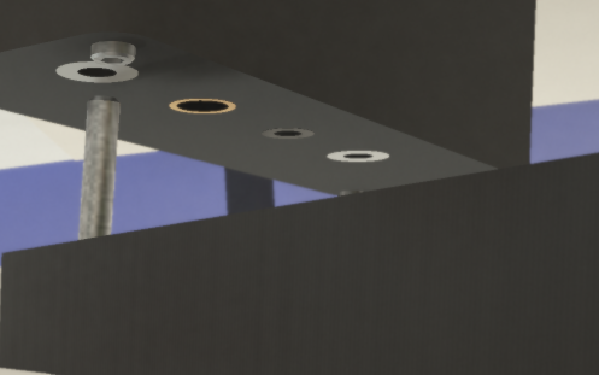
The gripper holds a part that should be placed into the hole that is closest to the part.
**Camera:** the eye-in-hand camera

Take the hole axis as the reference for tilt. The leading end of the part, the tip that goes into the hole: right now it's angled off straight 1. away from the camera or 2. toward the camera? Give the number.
2

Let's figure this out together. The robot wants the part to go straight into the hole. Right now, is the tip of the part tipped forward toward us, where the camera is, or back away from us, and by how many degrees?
Forward toward us, 5 degrees.

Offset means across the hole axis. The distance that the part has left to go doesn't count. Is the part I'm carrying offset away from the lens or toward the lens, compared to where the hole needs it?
It's offset away from the lens.

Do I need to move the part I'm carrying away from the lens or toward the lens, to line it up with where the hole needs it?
I need to move it toward the lens.
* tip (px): [104, 97]
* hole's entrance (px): [97, 72]
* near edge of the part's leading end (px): [104, 96]
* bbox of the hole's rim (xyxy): [77, 66, 116, 77]
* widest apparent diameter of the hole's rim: 39 px
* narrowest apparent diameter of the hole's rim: 10 px
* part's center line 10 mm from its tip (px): [98, 180]
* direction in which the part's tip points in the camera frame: [0.07, -0.99, -0.10]
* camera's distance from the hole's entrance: 13.7 cm
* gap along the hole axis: 1.9 mm
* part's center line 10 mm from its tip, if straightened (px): [101, 179]
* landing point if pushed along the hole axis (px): [104, 82]
